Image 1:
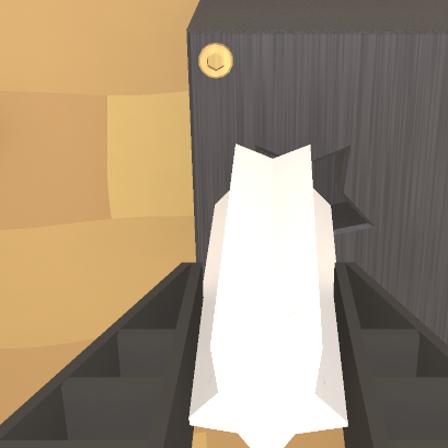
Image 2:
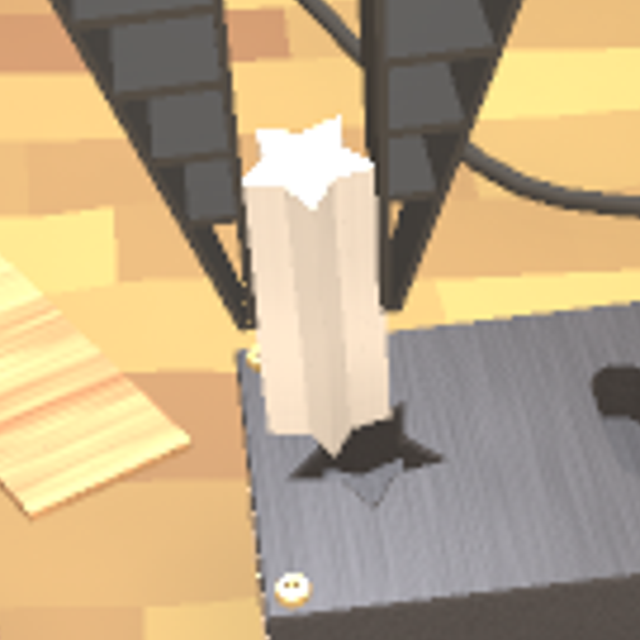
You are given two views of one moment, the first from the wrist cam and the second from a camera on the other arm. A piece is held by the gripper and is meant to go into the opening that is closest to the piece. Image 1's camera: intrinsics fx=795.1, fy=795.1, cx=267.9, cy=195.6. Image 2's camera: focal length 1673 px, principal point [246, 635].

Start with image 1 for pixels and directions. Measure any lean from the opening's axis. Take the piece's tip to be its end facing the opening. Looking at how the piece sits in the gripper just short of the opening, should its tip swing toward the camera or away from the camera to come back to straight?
Its tip should swing 6.2° away from the camera.
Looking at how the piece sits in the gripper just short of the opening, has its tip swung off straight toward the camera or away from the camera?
Its tip has swung 6.2° toward the camera.
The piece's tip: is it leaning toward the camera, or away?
toward
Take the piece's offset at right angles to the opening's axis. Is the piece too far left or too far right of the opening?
left
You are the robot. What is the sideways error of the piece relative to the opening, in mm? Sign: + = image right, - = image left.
-6 mm
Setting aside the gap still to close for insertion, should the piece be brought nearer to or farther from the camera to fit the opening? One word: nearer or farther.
farther
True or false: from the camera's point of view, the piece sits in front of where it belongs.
True
